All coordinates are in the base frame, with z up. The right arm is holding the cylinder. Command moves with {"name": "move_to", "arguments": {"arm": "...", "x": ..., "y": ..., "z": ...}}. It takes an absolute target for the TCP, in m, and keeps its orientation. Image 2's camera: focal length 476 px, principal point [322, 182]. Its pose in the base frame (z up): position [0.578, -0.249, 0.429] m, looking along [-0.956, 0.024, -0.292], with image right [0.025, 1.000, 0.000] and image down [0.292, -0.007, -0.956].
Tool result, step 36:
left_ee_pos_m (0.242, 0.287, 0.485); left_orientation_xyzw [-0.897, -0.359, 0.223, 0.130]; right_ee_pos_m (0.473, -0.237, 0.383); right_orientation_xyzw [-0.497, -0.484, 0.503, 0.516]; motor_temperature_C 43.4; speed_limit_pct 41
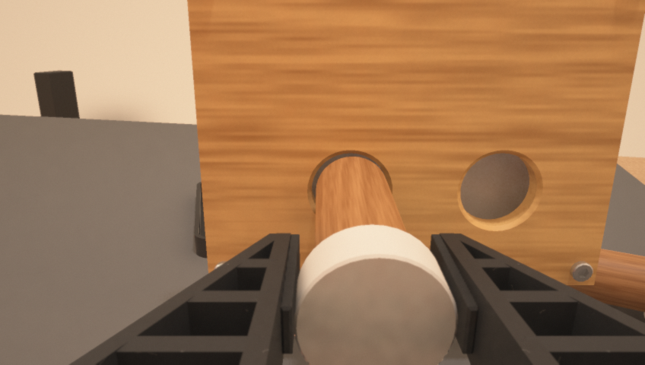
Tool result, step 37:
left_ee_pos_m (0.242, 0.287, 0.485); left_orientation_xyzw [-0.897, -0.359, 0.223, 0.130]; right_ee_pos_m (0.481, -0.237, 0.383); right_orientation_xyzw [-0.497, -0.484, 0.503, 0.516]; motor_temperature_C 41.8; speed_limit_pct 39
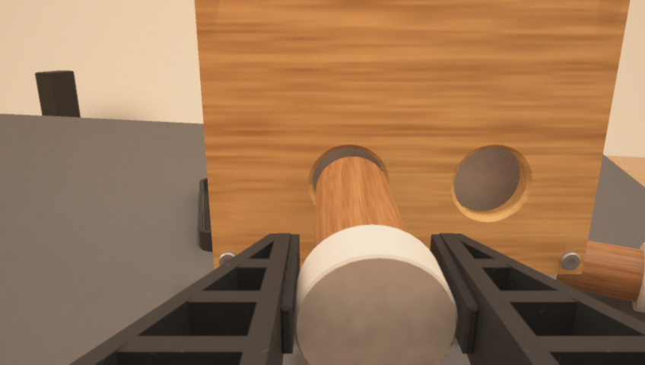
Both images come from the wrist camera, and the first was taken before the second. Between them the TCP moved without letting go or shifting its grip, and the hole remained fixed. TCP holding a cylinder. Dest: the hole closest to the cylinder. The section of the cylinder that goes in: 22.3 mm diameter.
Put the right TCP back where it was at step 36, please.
{"name": "move_to", "arguments": {"arm": "right", "x": 0.473, "y": -0.237, "z": 0.383}}
